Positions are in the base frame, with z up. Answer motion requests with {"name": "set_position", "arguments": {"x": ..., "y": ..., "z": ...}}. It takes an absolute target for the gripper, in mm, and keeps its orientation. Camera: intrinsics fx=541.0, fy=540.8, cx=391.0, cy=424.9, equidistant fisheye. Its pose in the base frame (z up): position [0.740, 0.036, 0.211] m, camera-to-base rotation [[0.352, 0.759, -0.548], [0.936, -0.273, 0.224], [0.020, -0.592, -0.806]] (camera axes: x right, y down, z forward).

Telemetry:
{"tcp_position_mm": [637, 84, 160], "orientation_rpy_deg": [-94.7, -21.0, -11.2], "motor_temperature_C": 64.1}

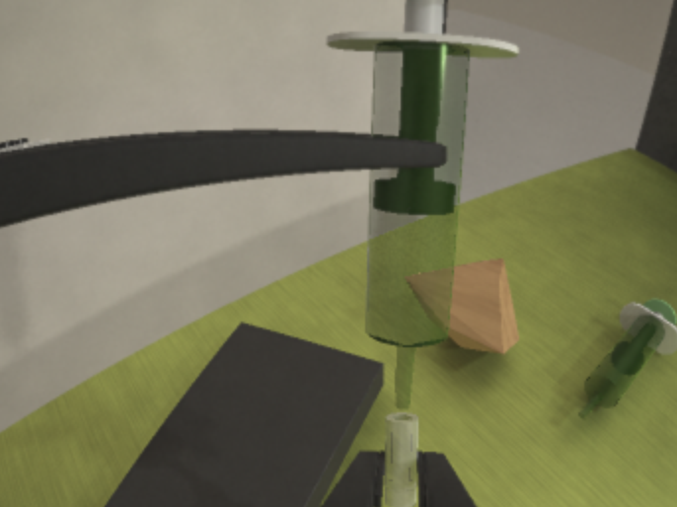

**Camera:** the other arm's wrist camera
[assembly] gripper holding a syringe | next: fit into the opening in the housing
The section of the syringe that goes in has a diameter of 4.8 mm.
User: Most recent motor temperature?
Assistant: 64.1 C
